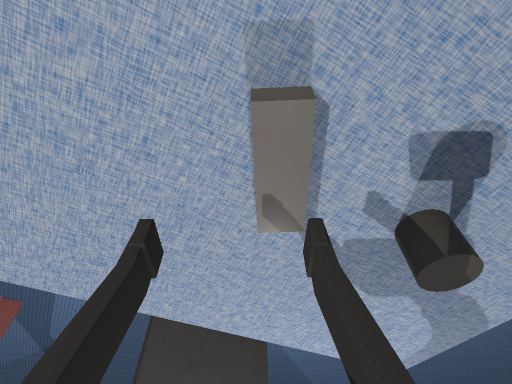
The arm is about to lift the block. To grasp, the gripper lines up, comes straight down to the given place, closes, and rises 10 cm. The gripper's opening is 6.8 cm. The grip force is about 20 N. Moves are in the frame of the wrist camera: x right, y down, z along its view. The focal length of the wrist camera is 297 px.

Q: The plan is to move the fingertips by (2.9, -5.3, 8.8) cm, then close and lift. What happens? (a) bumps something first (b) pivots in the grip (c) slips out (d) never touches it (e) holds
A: e

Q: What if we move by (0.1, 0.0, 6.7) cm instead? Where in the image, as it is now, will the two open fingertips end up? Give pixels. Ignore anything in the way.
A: (192, 221) and (290, 221)

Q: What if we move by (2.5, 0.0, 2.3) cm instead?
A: (218, 230) and (343, 229)
